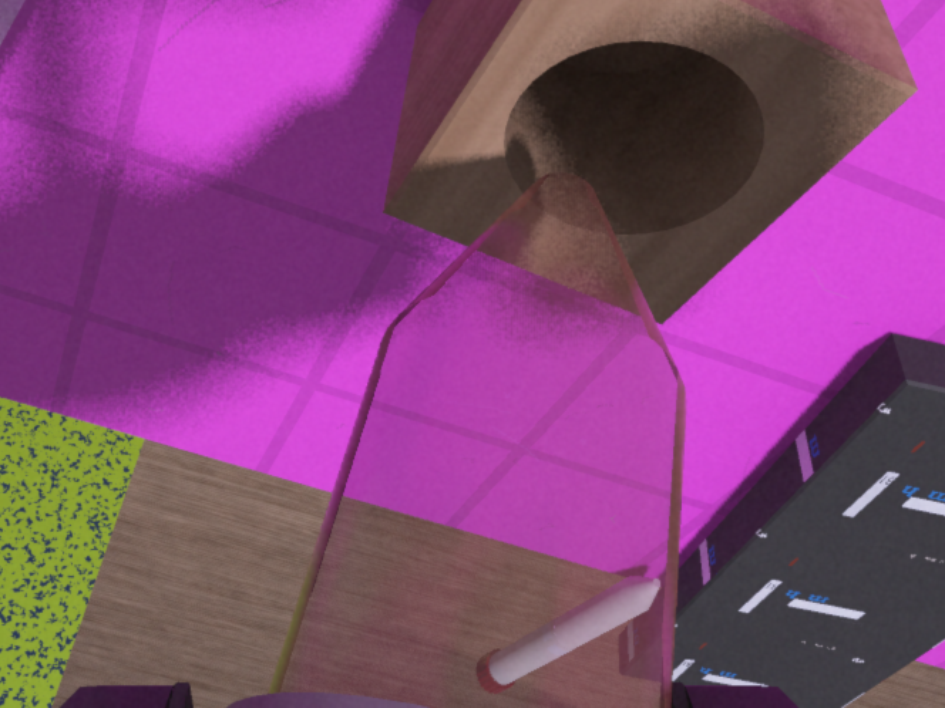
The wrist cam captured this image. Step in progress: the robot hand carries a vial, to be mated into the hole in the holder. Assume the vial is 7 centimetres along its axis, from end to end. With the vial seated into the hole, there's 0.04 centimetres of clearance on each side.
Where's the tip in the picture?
(563, 196)
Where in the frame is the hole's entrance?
(631, 146)
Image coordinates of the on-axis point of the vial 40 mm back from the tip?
(494, 565)
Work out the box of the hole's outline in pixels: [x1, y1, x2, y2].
[504, 41, 764, 234]
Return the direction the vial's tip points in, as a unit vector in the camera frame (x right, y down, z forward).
[0.22, -0.69, 0.69]
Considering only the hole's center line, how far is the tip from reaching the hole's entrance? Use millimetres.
7.7 mm
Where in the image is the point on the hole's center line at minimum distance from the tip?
(635, 196)
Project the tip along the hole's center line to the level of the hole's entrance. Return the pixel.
(563, 146)
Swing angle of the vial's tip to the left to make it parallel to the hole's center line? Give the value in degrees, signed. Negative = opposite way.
7
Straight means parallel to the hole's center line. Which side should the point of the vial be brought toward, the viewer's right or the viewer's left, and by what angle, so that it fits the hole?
The viewer's left, 7°
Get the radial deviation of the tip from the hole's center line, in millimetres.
7.2 mm
